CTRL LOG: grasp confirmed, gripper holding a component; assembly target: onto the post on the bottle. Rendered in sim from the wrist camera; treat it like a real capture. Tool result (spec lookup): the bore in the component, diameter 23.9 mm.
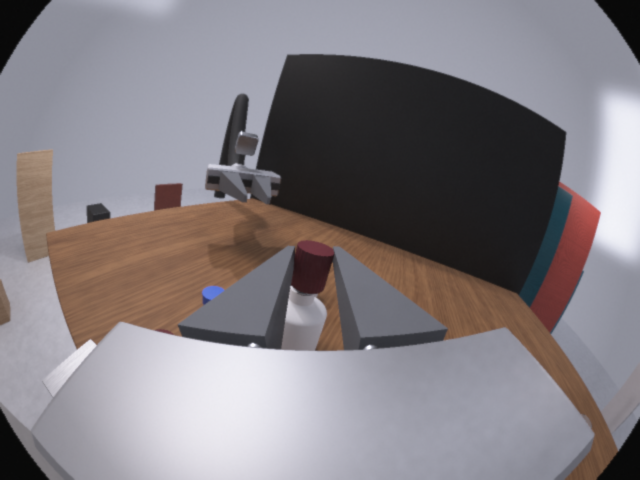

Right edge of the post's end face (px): (315, 291)
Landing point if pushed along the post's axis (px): (304, 293)
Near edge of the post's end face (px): (301, 294)
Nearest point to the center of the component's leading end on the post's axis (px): (305, 278)
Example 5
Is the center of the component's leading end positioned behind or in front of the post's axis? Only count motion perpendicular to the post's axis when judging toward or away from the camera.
In front
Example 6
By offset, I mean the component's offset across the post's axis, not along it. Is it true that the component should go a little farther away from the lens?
Yes
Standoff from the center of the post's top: 9 mm
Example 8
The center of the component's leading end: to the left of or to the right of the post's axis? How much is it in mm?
2 mm right
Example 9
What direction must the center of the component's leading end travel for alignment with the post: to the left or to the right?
Left
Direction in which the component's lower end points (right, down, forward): [-0.25, 0.92, 0.31]
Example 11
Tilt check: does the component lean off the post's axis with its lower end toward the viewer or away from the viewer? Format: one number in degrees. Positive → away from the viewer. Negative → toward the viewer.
0
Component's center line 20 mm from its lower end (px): (312, 261)
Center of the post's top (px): (303, 288)
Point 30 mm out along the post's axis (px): (311, 256)
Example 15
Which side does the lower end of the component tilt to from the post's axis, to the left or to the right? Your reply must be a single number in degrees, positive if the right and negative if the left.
0
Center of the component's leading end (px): (306, 284)
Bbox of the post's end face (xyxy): [291, 281, 315, 295]
